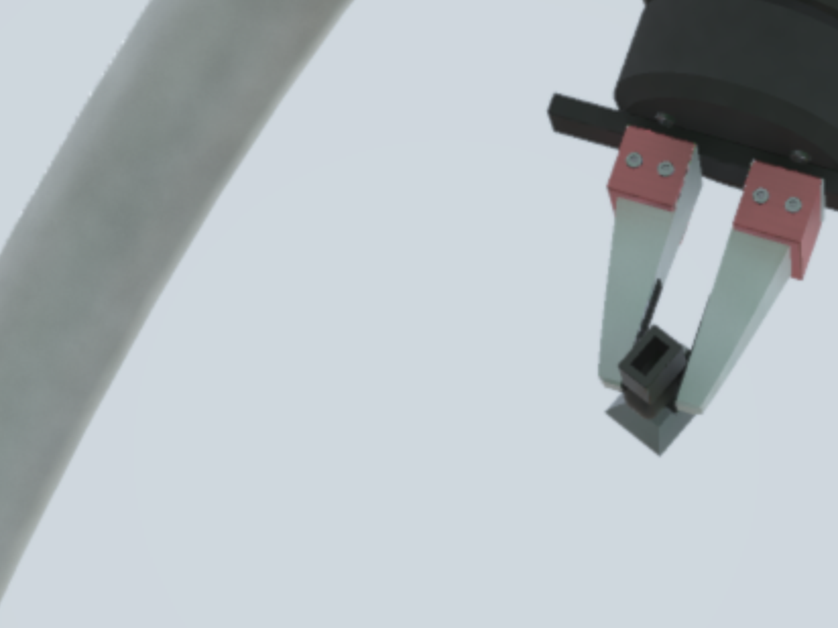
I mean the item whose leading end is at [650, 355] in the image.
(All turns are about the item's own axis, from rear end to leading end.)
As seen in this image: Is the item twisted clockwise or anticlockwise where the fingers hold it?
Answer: Clockwise
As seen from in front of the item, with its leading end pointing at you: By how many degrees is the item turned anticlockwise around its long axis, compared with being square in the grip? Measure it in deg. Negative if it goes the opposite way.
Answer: -21
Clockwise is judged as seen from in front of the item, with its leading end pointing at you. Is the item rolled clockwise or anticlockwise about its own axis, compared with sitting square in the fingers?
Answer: Clockwise
